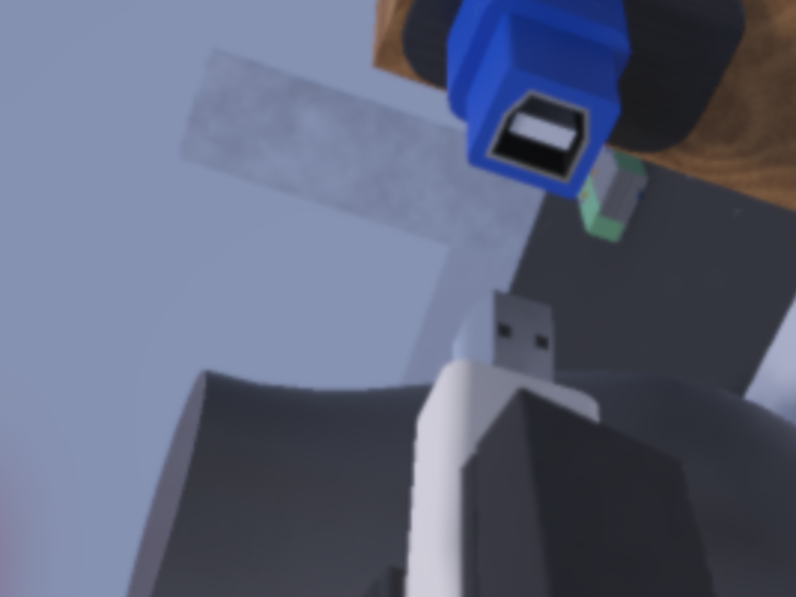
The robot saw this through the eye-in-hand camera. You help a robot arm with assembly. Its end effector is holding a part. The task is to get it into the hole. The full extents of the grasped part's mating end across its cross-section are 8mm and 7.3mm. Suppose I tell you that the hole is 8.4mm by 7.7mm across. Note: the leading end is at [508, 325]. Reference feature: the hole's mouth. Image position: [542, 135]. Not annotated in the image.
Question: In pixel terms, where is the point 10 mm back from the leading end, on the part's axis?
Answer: [507, 398]

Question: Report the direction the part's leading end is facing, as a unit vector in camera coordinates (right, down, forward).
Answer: [0.07, -0.68, 0.73]

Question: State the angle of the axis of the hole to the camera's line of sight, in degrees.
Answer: 29 degrees

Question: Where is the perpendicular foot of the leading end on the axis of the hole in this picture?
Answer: [556, 288]

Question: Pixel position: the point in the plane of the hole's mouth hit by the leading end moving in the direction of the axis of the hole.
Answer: [501, 170]

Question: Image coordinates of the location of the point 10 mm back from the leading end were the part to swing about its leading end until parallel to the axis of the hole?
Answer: [511, 391]

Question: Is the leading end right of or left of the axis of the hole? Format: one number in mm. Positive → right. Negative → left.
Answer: -5

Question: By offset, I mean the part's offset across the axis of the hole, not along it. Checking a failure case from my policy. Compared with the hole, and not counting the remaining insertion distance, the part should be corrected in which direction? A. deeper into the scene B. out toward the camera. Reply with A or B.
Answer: B

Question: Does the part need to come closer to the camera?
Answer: Yes.

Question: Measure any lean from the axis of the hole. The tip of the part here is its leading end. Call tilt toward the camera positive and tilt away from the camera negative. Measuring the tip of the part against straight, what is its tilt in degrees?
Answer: +4°

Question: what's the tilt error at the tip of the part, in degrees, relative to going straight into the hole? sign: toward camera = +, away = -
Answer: +4°

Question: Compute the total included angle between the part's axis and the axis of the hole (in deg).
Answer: 5 degrees
